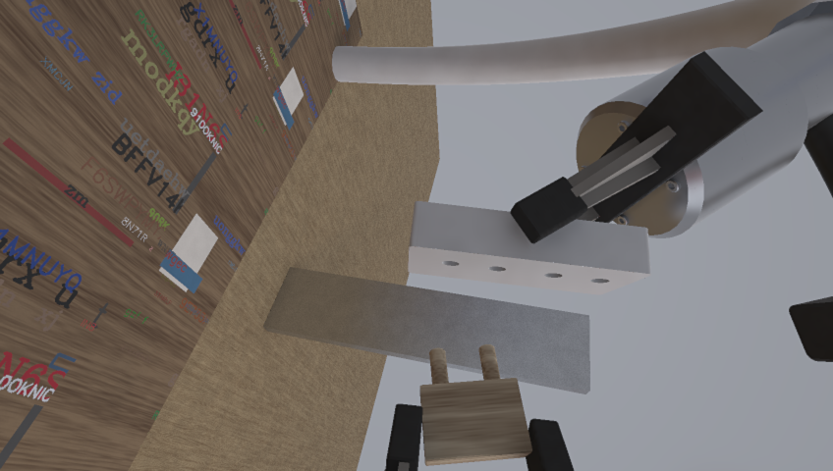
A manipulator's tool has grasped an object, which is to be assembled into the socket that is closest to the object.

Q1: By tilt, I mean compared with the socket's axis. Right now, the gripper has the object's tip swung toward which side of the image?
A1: Left
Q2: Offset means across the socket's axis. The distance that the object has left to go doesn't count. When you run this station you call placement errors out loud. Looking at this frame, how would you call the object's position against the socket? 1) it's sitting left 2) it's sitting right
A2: 1
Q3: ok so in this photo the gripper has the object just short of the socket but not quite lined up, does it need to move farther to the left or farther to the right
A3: farther to the right
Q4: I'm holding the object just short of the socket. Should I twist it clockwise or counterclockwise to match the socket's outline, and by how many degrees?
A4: Clockwise, 3 degrees.
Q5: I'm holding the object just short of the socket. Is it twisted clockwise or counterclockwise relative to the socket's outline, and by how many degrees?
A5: Counterclockwise, 3 degrees.
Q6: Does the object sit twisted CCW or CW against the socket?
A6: It sits twisted 3° CCW.
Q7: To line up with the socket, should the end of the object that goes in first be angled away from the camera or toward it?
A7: toward
